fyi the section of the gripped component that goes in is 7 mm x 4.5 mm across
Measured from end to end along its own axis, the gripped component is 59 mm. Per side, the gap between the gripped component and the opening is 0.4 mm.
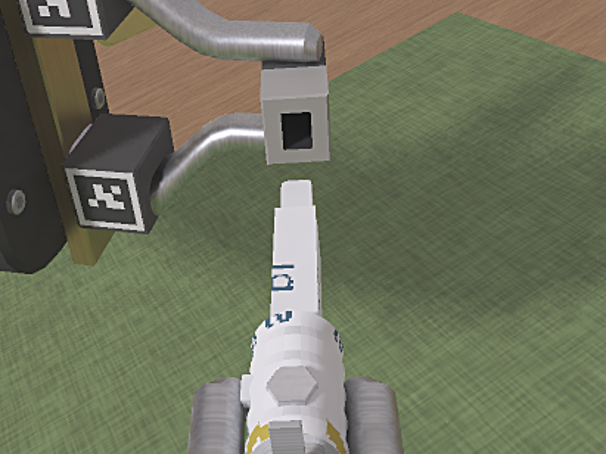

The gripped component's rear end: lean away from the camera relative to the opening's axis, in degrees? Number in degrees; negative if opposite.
0

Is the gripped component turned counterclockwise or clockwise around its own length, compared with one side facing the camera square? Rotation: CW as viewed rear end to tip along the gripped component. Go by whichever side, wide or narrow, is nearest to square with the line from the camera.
Counterclockwise

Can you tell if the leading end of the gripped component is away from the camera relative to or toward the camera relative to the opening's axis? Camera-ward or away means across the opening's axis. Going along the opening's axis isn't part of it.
Toward

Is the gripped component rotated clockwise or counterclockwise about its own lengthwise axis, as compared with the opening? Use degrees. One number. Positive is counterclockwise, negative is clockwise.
+2

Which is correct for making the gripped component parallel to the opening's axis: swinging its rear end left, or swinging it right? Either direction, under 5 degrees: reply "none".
none

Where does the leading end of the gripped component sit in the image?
(298, 193)

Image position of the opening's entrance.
(296, 131)

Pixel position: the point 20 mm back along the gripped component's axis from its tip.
(297, 281)

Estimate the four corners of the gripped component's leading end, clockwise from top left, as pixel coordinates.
(286, 181), (307, 179), (310, 205), (289, 207)

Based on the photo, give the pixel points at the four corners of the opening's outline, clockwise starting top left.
(280, 113), (310, 111), (312, 148), (283, 150)

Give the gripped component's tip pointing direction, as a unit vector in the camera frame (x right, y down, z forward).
[0.04, -0.58, 0.82]

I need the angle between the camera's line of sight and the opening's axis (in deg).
33 degrees

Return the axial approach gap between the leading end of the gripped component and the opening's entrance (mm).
20.2 mm

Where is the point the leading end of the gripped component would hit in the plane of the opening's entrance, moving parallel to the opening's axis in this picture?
(296, 124)
